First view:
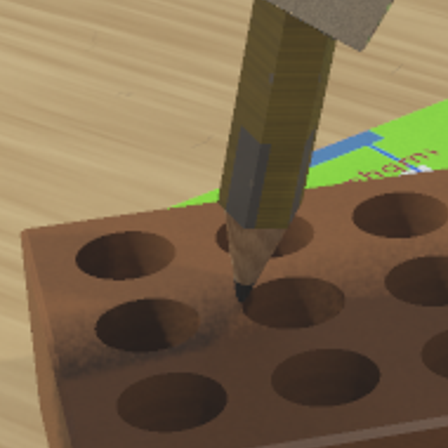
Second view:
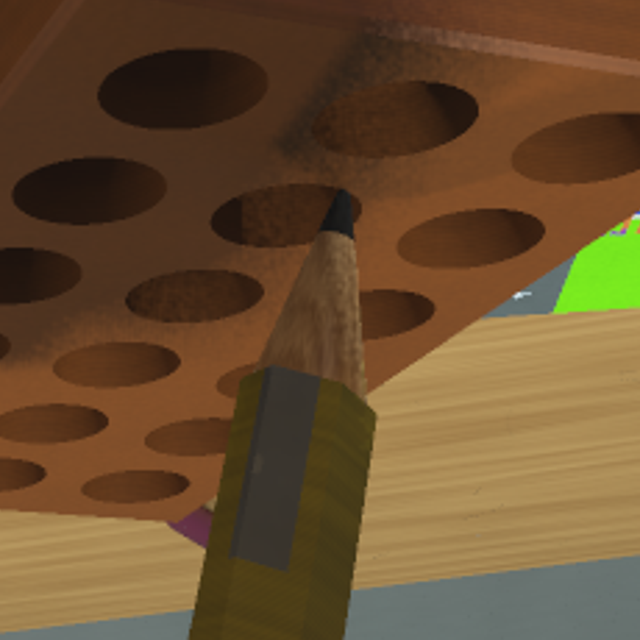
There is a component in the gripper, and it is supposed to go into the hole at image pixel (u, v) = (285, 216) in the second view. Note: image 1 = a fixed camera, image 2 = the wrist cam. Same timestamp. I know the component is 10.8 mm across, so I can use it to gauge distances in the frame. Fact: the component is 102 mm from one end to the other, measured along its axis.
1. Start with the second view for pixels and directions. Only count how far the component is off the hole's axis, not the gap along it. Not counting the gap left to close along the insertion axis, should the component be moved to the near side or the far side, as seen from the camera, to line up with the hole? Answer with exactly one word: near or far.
far
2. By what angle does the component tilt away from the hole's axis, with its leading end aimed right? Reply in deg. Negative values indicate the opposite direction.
20
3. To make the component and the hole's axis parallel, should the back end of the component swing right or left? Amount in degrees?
right, 20°
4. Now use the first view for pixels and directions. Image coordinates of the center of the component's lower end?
(240, 299)
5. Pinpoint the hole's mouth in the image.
(293, 302)
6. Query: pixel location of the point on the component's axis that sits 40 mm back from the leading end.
(286, 66)
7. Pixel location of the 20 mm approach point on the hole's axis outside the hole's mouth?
(285, 163)
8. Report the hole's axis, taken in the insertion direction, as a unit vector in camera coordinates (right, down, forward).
[0.03, 0.90, 0.44]
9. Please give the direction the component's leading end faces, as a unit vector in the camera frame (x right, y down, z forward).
[-0.18, 0.73, 0.66]
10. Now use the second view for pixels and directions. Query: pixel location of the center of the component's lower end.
(344, 192)
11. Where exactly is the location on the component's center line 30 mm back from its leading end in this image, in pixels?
(279, 560)
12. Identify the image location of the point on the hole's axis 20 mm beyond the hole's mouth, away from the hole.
(327, 456)
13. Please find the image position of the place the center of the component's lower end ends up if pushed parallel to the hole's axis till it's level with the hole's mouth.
(343, 188)
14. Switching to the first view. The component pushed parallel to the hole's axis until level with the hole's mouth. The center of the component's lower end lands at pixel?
(241, 301)
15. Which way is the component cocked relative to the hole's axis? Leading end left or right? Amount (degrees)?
left, 11°
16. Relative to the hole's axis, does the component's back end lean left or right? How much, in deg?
right, 11°
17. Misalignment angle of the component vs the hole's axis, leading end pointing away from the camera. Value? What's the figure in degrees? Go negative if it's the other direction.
17
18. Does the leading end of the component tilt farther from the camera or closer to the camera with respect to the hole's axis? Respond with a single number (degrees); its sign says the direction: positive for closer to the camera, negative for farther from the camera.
-17
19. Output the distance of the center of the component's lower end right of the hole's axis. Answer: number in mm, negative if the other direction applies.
-7
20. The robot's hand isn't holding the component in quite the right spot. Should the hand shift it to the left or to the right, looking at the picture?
It should shift it to the right.
